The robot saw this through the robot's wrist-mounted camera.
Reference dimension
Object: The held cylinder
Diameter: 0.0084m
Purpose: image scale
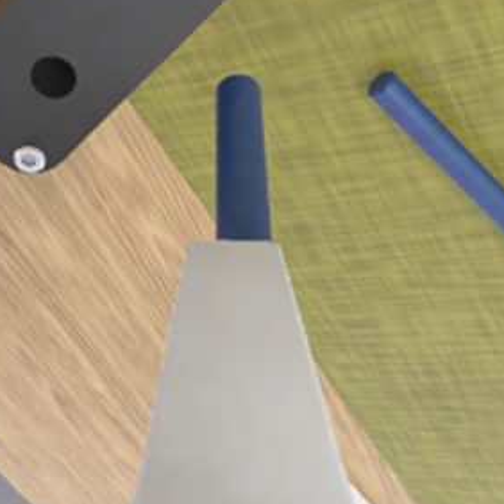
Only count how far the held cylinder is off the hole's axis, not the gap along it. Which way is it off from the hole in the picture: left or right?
Right
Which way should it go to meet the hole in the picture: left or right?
Left
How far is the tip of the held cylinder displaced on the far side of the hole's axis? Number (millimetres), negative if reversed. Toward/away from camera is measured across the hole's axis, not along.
-6.4
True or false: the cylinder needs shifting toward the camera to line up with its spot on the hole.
False
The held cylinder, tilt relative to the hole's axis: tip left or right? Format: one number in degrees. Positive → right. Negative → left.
-1
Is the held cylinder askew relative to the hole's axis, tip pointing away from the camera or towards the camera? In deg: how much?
towards, 7 degrees
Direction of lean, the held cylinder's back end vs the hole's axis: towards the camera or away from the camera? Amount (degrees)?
away, 7 degrees
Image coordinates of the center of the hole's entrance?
[53, 77]
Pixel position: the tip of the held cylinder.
[238, 91]
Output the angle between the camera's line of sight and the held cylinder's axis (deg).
32 degrees
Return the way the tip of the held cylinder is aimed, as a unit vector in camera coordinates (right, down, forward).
[0.03, -0.57, 0.82]
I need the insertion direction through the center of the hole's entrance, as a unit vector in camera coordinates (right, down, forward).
[0.03, -0.47, 0.88]
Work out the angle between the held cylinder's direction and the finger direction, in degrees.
4 degrees
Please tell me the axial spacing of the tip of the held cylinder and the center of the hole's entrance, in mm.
6.1 mm
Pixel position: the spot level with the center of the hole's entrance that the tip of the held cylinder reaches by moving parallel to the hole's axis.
[237, 77]
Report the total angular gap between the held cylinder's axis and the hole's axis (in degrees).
7 degrees
